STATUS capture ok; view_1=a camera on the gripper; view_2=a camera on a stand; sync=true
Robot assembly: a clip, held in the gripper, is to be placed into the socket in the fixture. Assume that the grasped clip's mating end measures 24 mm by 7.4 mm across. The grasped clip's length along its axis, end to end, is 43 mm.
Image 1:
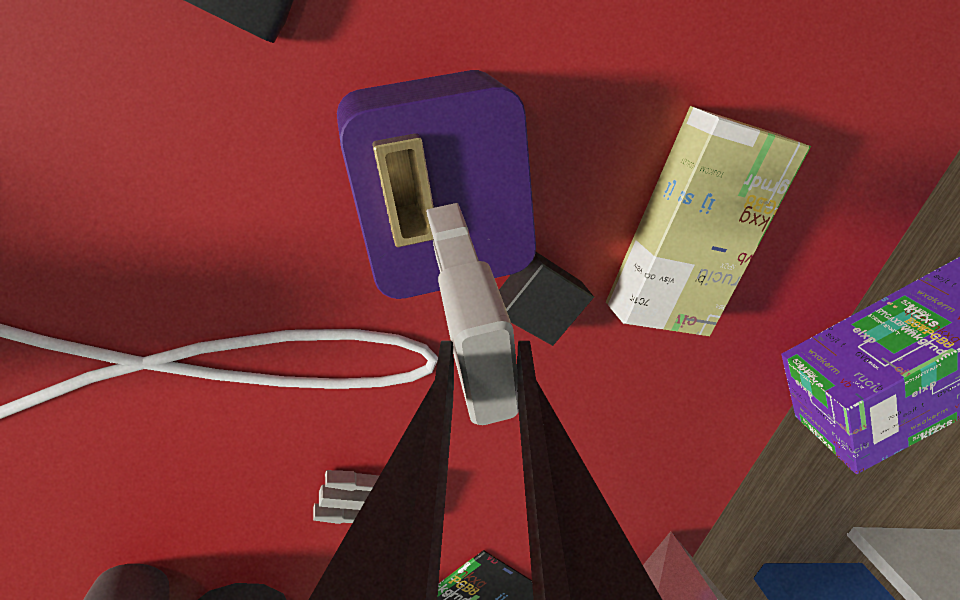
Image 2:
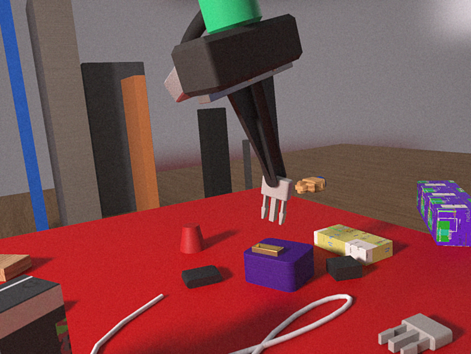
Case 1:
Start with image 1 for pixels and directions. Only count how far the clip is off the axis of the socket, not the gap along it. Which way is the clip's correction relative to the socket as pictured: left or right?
Left

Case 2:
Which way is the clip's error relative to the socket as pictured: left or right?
Right

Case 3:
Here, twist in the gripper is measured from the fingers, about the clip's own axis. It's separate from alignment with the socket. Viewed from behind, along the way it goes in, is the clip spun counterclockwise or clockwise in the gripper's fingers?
counterclockwise

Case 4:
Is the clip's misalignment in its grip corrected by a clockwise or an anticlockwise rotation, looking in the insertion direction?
Clockwise

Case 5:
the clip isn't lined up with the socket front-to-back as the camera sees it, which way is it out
back, away from the camera

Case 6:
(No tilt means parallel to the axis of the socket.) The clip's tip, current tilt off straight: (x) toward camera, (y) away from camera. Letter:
x

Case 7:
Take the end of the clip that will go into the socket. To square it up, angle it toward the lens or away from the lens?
Away from the lens

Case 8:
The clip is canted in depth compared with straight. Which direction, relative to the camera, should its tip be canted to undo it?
Away from the camera

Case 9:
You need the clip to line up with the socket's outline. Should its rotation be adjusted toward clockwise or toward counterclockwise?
It should be adjusted toward clockwise.

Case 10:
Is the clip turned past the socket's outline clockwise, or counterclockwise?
counterclockwise

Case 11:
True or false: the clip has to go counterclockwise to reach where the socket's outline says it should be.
False.
